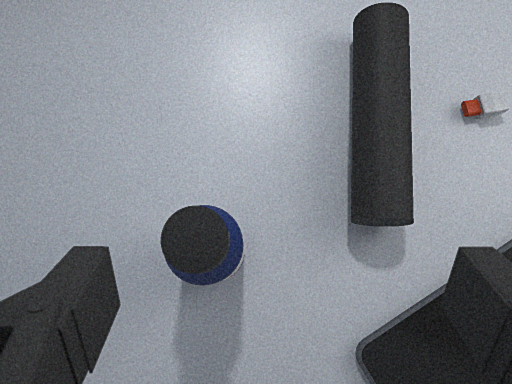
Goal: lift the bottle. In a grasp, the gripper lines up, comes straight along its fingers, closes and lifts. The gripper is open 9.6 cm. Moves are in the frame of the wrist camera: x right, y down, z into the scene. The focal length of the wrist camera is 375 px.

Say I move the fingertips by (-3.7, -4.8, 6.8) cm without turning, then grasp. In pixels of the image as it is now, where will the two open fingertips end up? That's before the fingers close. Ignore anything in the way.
(91, 140) and (296, 142)

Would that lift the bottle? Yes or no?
No

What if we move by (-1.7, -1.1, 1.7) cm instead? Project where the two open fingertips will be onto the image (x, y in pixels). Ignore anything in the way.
(82, 232) and (370, 233)

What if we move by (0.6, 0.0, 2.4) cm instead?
(156, 261) and (430, 261)

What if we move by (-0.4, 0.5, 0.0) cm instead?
(101, 295) and (435, 294)

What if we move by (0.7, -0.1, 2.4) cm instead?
(160, 257) and (432, 257)

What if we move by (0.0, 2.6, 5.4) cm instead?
(162, 308) and (384, 307)

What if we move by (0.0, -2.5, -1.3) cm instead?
(95, 187) and (475, 189)

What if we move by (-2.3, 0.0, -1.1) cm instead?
(10, 286) and (383, 285)
